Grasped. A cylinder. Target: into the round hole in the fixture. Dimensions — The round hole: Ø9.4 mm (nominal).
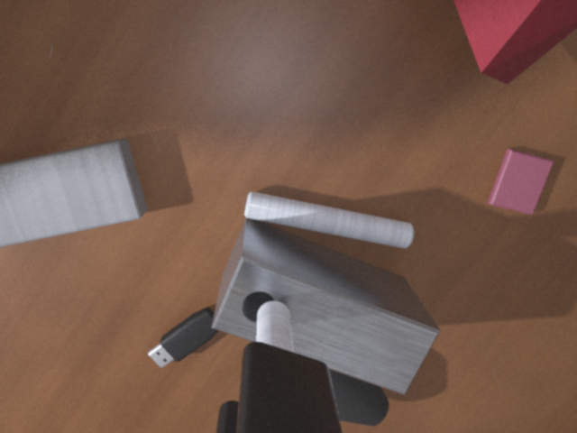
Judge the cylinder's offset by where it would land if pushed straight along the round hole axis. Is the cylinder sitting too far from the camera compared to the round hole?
Yes
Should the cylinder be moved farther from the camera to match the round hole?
No
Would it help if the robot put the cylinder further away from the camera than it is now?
No
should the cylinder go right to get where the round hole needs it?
no
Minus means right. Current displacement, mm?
-3.9 mm
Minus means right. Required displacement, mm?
3.9 mm
